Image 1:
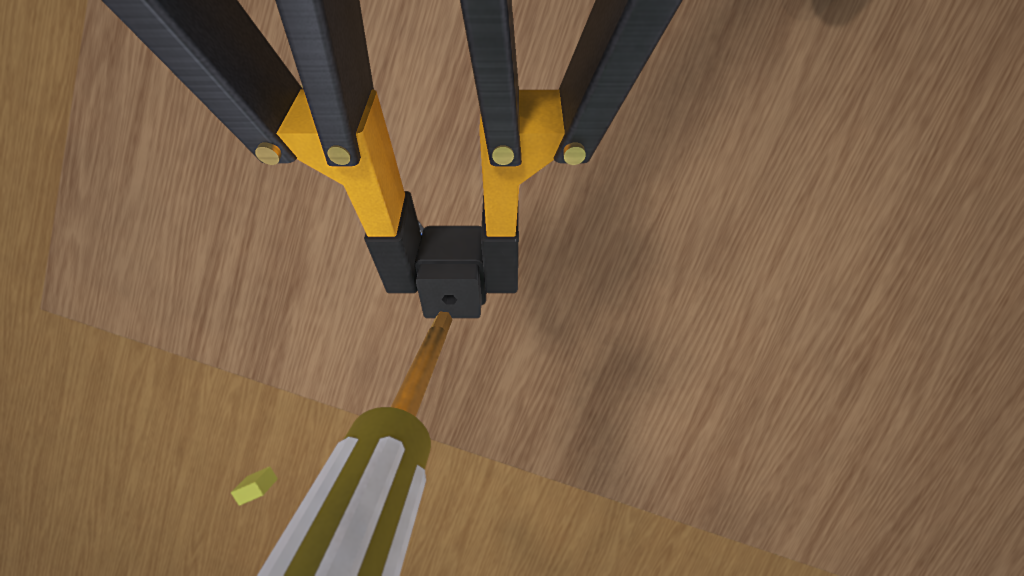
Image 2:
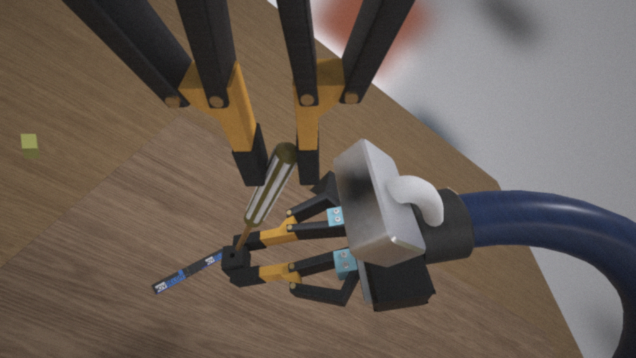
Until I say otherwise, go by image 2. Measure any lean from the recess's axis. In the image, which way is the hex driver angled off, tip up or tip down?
Tip down
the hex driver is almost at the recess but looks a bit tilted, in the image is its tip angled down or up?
its tip is angled down.
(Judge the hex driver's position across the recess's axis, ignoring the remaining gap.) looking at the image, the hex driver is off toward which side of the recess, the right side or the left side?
the right side
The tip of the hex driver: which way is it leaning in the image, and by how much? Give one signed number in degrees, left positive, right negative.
25.8°
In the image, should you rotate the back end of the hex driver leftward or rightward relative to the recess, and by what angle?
Leftward, 25.8°
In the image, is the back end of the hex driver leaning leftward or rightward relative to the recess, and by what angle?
Rightward, 25.8°
